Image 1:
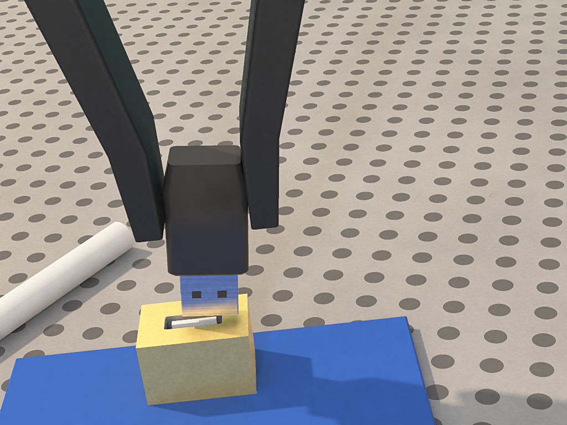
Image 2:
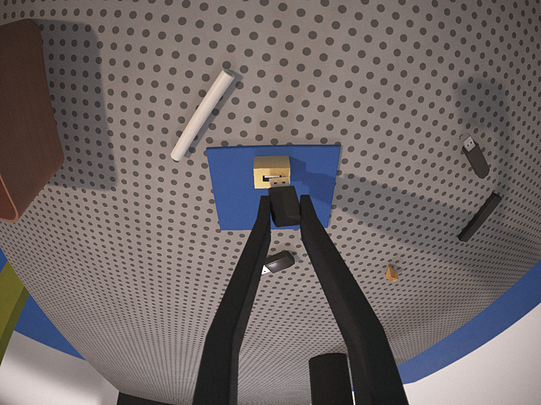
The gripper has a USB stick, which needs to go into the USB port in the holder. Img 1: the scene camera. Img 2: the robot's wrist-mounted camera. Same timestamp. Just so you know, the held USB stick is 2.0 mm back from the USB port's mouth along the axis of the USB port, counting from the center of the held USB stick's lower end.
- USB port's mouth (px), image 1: (193, 320)
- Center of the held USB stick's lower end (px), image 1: (210, 310)
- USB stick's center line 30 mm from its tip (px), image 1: (205, 187)
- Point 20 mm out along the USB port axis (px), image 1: (179, 239)
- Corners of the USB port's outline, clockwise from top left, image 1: (165, 316), (222, 310), (222, 323), (163, 329)
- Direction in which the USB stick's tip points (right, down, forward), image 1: [-0.01, 0.86, 0.51]
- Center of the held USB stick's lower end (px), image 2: (278, 180)
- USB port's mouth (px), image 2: (272, 178)
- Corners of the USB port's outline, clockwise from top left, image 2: (262, 175), (281, 175), (281, 181), (262, 181)
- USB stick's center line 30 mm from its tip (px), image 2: (285, 212)
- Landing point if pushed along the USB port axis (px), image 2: (278, 178)
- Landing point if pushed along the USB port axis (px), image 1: (211, 318)

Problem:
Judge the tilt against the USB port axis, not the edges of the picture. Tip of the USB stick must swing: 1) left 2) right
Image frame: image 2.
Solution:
2

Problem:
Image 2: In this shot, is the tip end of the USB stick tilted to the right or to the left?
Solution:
It's tilted to the left.

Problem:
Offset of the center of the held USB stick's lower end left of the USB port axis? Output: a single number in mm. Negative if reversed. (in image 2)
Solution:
-3.9

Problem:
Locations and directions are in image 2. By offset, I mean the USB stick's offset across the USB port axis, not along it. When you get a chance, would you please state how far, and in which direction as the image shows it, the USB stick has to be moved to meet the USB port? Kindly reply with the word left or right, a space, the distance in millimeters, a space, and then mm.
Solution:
left 3.9 mm

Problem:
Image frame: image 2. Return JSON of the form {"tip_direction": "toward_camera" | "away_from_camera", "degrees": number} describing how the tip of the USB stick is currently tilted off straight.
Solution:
{"tip_direction": "toward_camera", "degrees": 2.3}

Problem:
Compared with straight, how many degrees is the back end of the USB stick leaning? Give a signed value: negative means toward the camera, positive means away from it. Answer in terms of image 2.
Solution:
+2.3°
